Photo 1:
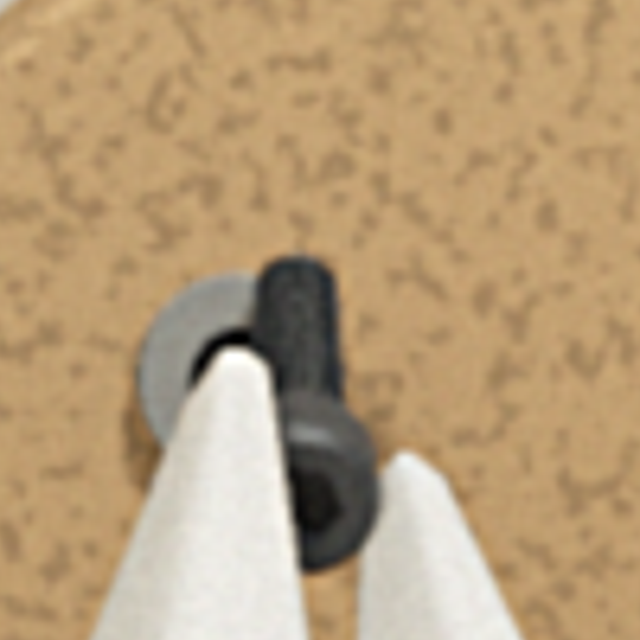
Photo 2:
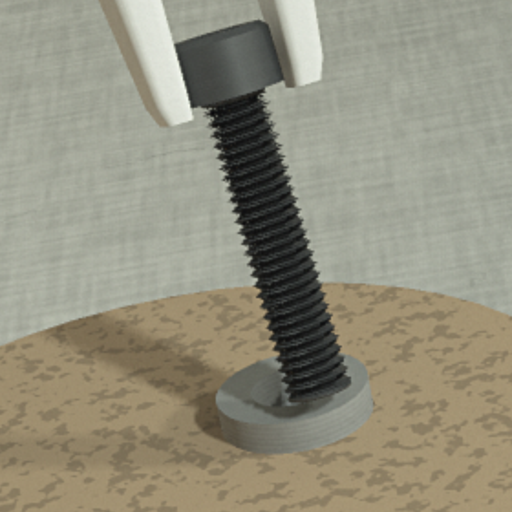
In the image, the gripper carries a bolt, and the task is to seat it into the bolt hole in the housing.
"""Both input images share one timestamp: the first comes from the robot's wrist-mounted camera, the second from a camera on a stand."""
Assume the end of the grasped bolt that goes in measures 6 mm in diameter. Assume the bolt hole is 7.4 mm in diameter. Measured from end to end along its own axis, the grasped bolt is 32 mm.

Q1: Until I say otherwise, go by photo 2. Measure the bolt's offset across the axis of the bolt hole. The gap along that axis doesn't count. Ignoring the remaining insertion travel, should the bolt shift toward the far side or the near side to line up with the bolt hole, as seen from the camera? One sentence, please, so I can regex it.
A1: It should shift toward the far side.
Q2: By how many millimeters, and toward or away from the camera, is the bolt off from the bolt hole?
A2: 6.4 mm toward the camera.
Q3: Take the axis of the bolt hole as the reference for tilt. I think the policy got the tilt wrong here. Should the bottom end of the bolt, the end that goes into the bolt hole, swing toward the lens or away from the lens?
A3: away
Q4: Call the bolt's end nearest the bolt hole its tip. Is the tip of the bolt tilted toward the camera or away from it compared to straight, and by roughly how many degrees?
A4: Toward the camera, 17.0°
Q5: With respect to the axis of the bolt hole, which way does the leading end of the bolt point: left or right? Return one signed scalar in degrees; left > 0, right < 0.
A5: -5.2
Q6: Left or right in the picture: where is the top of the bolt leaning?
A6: Left
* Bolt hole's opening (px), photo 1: (243, 380)
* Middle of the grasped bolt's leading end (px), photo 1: (296, 292)
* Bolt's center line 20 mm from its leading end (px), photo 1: (297, 416)
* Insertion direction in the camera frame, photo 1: [-0.14, -0.02, 0.99]
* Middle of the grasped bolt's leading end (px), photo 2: (320, 393)
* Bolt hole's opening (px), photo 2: (291, 386)
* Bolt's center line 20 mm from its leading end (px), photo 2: (255, 172)
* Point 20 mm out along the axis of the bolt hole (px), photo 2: (251, 182)
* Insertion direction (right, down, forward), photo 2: [0.18, 0.89, 0.41]
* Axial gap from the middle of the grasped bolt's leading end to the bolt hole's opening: 2.0 mm
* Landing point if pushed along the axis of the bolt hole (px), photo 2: (324, 413)
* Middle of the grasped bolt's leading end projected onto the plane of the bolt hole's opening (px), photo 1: (291, 289)
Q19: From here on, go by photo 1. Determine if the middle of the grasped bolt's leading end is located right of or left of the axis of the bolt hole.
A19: Right
